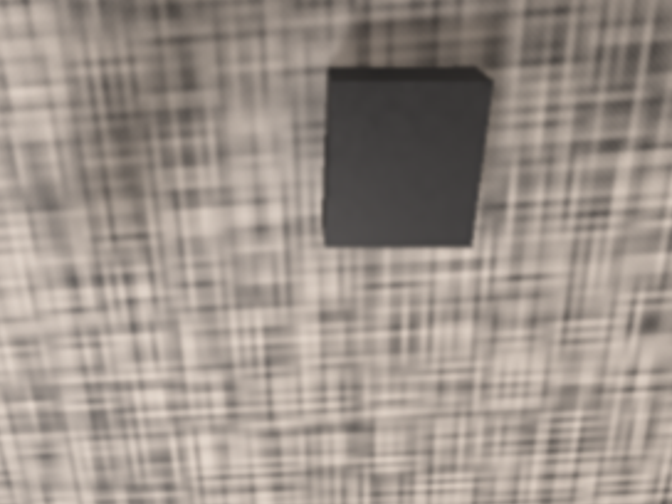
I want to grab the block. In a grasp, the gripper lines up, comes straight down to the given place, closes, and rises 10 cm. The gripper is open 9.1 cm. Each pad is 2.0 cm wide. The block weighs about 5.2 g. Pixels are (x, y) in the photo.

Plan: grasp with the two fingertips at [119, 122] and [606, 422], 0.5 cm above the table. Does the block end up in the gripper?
No.
